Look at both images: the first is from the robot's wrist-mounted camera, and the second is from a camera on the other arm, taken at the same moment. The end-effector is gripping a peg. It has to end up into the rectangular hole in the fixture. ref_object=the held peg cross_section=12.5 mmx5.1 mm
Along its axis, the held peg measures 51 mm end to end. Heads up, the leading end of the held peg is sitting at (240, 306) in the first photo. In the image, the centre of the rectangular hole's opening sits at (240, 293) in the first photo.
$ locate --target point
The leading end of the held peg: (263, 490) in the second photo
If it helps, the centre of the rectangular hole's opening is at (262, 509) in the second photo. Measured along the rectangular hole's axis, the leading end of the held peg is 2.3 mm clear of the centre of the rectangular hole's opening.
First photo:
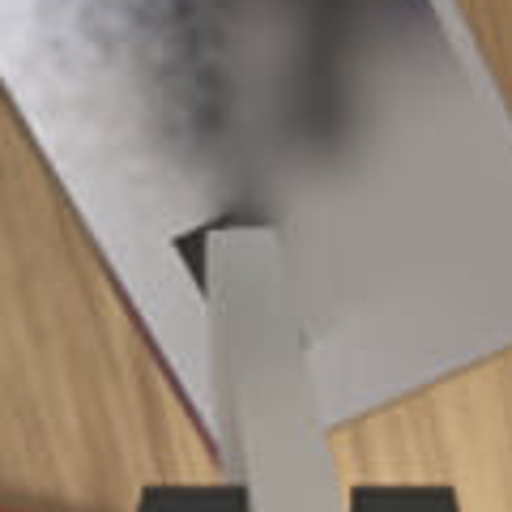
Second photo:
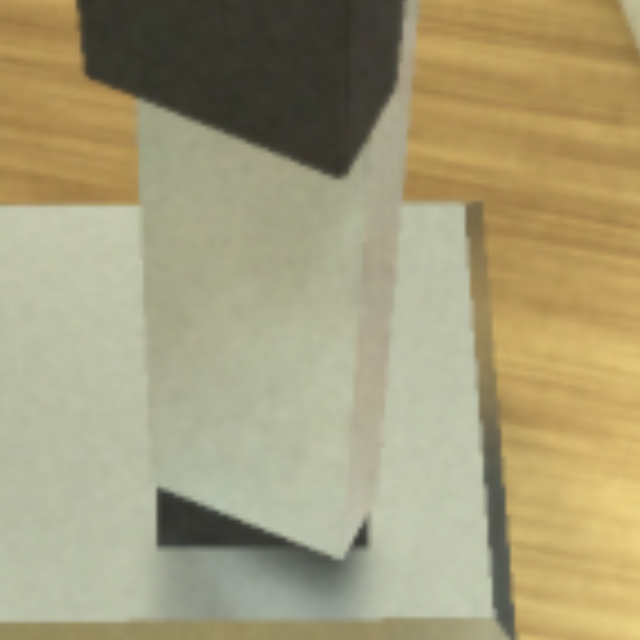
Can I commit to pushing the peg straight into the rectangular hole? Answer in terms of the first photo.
Not yet. Tilt the peg's tail end 3 degrees left, pivoting on its tip. Twist it 27 degrees counterclockwise, as seen from its tail end. Then push it straight in.
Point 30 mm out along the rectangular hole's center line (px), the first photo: (246, 480)
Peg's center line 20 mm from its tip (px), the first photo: (262, 417)
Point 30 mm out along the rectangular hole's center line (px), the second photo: (273, 208)
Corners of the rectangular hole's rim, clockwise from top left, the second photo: (156, 473), (366, 471), (369, 547), (156, 548)
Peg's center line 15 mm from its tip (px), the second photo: (267, 333)
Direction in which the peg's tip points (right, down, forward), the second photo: [-0.01, 0.56, 0.83]
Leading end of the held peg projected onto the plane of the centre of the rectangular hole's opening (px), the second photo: (263, 509)
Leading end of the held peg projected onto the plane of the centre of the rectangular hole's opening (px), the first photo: (240, 294)

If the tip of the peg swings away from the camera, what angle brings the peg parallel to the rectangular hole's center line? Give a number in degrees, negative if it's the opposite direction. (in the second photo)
4

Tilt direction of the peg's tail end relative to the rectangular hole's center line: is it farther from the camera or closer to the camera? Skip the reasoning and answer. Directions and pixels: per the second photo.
Farther
